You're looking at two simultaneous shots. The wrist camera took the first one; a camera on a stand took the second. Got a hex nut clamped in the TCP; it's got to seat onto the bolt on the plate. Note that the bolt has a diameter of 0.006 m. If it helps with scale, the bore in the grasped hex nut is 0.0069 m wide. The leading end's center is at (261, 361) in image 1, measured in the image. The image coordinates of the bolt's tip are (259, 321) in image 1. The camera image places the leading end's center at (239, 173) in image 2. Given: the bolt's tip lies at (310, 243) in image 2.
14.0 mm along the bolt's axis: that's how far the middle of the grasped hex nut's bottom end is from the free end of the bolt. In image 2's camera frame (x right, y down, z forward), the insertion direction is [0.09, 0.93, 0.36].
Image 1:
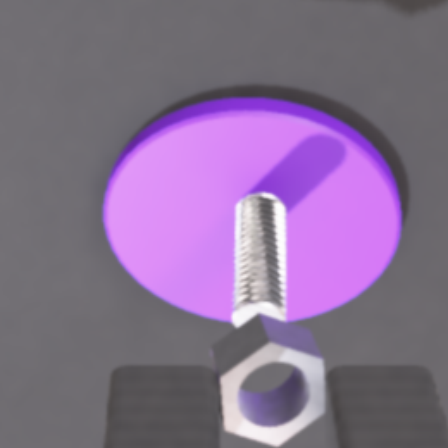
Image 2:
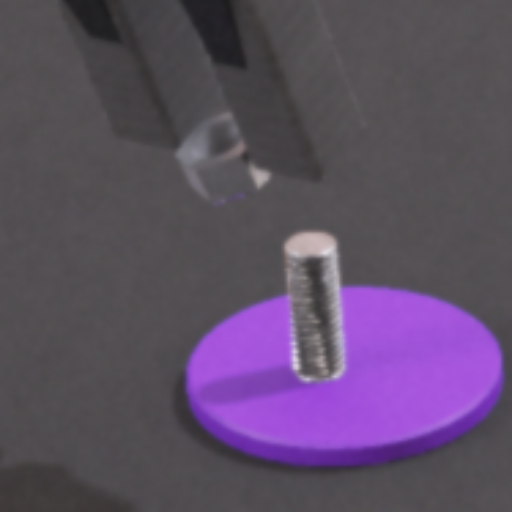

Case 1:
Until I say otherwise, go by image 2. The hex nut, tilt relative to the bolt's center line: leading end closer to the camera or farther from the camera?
farther
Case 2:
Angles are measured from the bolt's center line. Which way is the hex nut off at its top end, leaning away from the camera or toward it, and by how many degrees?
Toward the camera, 5°
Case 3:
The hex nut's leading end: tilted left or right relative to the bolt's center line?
right
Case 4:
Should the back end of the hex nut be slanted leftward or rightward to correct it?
It should be slanted rightward.
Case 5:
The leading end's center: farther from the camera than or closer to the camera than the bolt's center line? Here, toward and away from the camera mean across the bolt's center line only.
closer
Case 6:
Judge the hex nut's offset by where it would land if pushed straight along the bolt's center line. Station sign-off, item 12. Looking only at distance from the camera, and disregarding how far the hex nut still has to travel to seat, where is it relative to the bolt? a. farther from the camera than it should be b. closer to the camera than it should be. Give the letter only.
b
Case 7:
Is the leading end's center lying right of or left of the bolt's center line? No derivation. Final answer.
left
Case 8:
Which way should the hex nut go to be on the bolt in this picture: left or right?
right
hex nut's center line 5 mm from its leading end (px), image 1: (273, 394)
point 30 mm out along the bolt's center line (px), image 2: (293, 4)
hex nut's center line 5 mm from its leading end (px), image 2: (220, 139)
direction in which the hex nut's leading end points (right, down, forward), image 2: [0.44, 0.80, 0.39]
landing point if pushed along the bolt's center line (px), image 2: (248, 285)
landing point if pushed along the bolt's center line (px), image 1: (263, 248)
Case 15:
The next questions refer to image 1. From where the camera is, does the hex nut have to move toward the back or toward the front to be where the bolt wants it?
back
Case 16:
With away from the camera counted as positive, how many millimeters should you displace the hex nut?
11 mm
